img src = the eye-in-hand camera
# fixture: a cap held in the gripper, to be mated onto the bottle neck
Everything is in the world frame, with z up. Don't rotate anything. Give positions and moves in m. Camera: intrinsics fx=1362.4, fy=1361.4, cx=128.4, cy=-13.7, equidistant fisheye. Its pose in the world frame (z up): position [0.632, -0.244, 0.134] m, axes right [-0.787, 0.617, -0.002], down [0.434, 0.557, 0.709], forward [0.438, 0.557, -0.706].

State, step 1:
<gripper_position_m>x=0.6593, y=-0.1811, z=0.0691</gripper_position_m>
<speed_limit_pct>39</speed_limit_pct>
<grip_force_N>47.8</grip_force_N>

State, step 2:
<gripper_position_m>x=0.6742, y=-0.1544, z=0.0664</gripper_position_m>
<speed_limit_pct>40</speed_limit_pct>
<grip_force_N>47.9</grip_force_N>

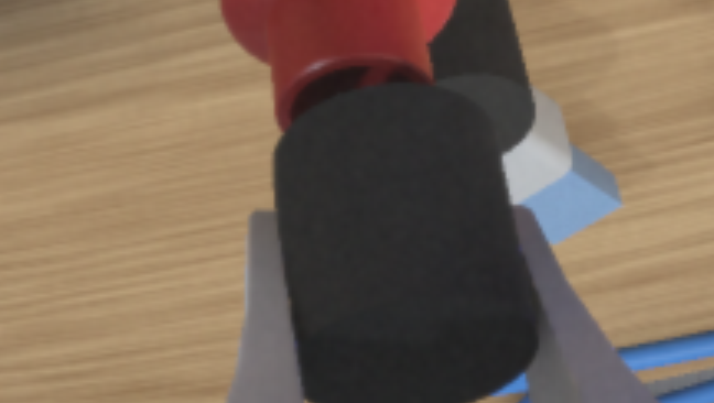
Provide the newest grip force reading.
47.9 N
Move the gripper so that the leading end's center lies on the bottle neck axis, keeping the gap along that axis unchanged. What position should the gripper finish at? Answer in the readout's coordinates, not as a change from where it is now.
x=0.6754, y=-0.1564, z=0.0664
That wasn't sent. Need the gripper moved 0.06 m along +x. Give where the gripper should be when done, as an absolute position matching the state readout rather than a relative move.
x=0.7342, y=-0.1544, z=0.0664
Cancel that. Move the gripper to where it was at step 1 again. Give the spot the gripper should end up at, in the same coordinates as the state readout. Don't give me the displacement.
x=0.6593, y=-0.1811, z=0.0691
